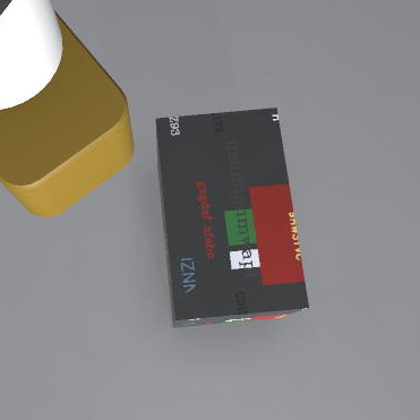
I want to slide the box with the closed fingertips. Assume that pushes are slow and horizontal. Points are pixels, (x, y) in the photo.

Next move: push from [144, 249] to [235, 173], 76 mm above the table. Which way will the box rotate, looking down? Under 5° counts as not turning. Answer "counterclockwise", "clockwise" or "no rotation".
clockwise
